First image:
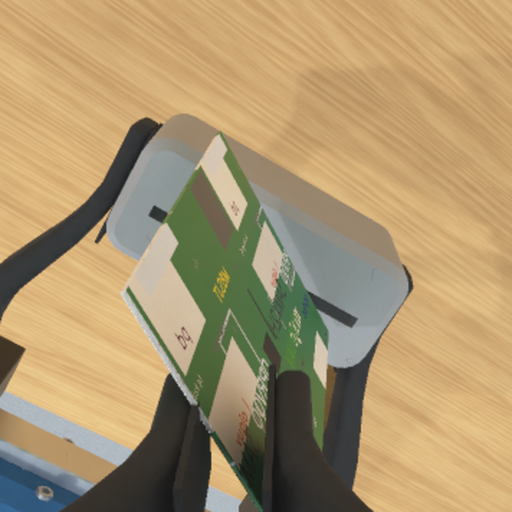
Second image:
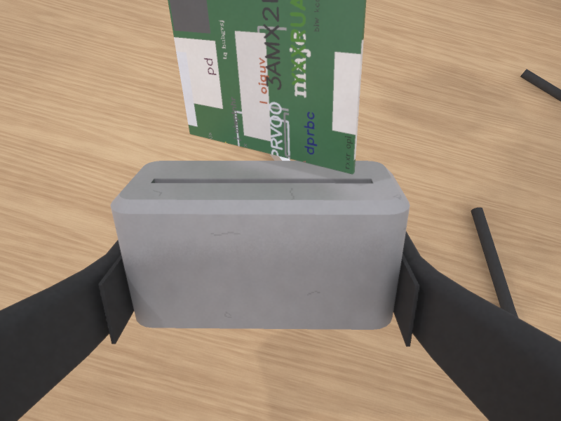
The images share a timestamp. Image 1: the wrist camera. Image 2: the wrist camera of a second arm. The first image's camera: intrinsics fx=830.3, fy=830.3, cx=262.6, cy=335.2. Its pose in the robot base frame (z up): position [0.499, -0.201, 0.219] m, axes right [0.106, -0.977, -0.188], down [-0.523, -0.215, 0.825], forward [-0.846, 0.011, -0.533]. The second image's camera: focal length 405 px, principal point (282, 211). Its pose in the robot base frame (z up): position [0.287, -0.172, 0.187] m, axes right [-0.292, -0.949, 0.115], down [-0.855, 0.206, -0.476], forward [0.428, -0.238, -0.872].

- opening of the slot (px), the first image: (255, 268)
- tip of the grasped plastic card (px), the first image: (276, 236)
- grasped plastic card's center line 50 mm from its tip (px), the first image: (252, 335)
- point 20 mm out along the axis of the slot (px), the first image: (252, 298)
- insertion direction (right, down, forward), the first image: [0.03, -0.40, 0.92]
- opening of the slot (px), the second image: (261, 180)
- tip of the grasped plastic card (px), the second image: (262, 151)
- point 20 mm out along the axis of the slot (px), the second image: (259, 101)
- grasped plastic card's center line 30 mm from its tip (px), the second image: (255, 32)
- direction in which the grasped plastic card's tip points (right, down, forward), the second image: [0.03, 0.84, 0.53]
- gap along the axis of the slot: 4.2 mm
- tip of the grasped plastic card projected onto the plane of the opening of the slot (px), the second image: (263, 166)
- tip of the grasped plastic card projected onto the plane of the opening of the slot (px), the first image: (276, 231)
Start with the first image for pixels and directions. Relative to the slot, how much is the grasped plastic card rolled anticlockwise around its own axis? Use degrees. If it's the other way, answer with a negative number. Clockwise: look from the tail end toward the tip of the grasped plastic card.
-33
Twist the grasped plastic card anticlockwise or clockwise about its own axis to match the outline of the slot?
anticlockwise
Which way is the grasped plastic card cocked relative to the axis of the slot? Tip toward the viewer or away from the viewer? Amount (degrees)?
toward, 4 degrees
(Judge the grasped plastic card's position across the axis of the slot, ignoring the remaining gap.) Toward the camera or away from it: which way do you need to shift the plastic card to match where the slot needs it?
Away
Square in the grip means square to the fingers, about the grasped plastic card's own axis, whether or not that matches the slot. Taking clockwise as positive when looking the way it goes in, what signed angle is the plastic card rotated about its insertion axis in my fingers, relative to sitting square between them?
-27°
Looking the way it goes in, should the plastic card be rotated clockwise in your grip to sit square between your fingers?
Yes
